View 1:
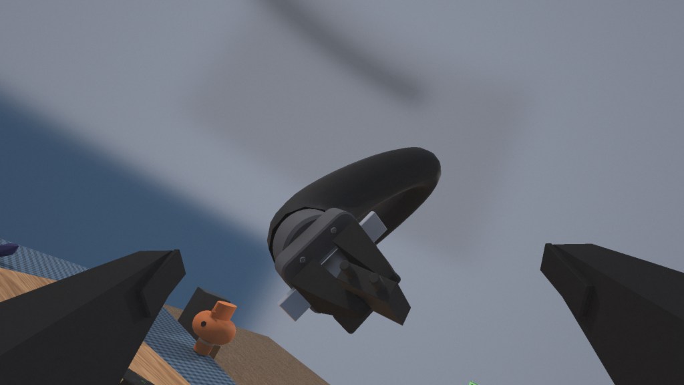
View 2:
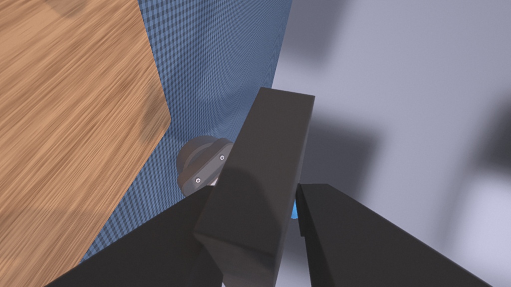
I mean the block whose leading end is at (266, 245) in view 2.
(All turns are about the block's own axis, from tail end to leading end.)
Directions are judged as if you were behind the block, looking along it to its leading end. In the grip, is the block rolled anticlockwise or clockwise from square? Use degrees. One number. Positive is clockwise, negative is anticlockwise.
16

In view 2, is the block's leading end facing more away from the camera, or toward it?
away

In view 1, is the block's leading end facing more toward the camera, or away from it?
toward
